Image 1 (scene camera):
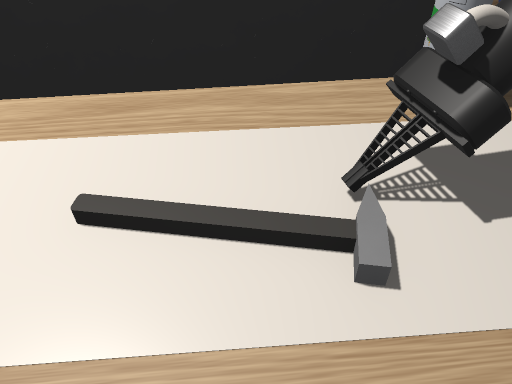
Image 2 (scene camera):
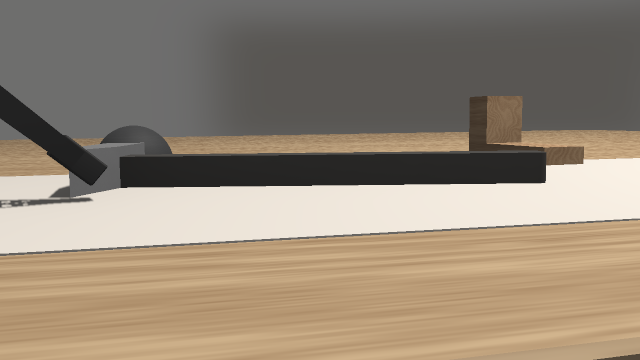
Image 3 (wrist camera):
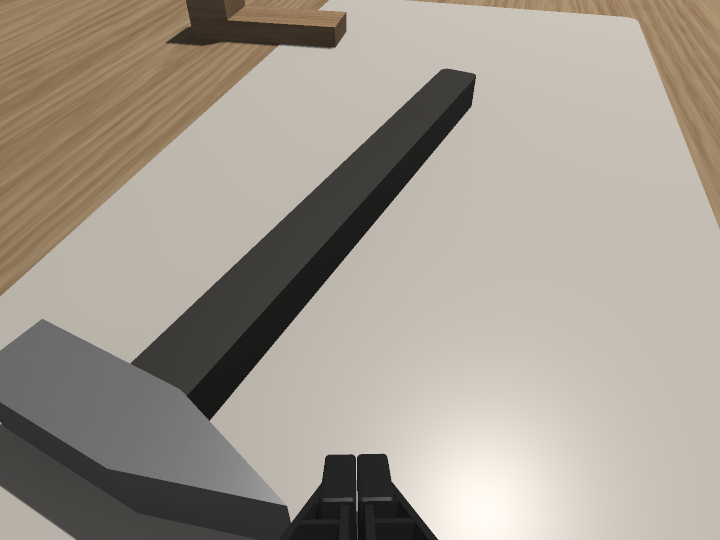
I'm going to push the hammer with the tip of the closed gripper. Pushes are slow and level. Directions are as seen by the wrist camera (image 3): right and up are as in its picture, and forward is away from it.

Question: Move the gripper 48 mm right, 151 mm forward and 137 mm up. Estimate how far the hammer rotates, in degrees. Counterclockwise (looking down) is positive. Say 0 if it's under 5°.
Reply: 0
